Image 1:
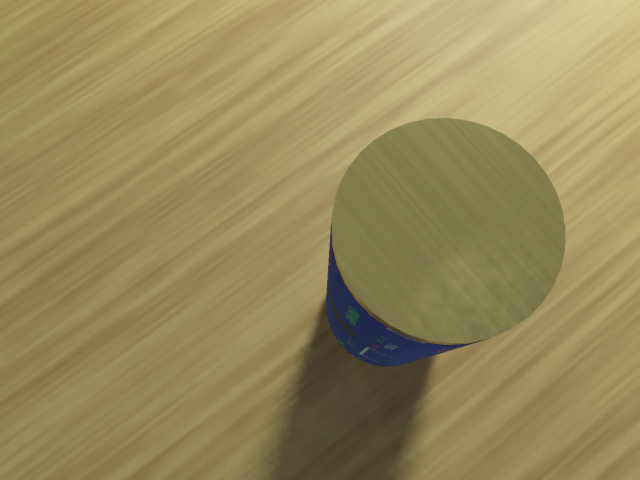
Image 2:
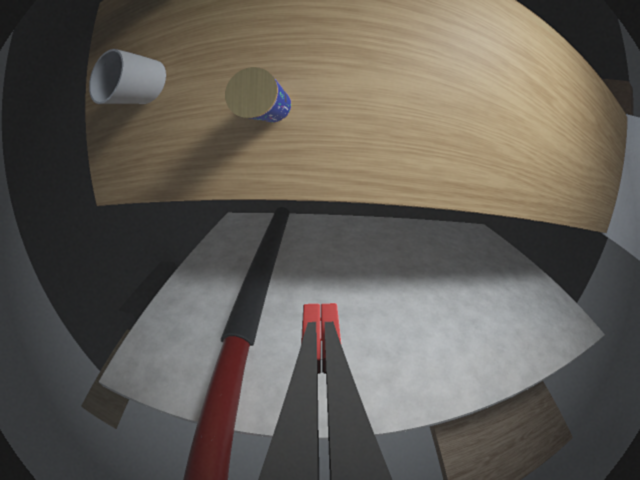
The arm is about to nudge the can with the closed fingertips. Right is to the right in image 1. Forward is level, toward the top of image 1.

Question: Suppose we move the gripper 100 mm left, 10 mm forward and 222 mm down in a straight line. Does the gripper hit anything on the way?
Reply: No.
